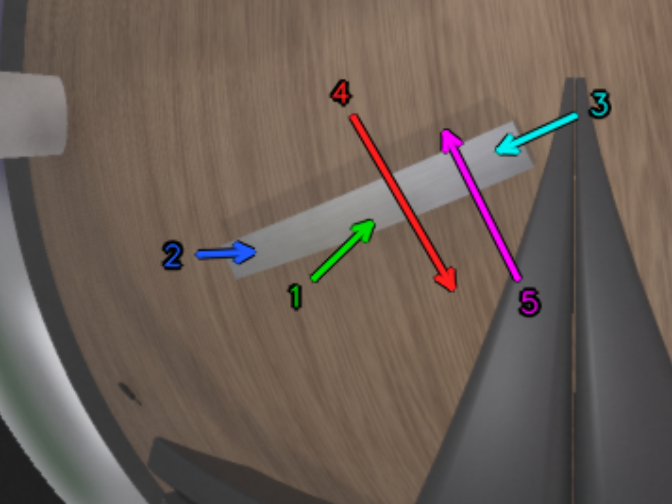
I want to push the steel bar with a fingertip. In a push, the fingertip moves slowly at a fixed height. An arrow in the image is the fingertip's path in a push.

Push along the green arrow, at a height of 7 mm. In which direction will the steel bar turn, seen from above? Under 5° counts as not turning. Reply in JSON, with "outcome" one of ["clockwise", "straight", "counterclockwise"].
{"outcome": "straight"}
